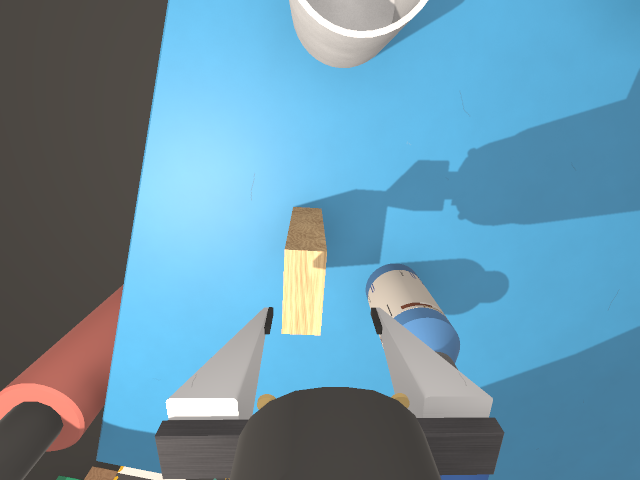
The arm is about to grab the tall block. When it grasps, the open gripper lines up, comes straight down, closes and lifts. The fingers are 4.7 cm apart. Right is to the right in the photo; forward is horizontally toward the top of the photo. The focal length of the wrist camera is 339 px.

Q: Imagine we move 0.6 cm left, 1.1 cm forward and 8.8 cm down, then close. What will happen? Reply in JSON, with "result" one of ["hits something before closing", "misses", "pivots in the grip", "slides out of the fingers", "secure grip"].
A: {"result": "secure grip"}

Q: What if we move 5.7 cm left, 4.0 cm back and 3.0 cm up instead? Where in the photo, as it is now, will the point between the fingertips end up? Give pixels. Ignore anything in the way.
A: [192, 428]

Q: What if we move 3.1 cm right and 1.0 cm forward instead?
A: [387, 292]
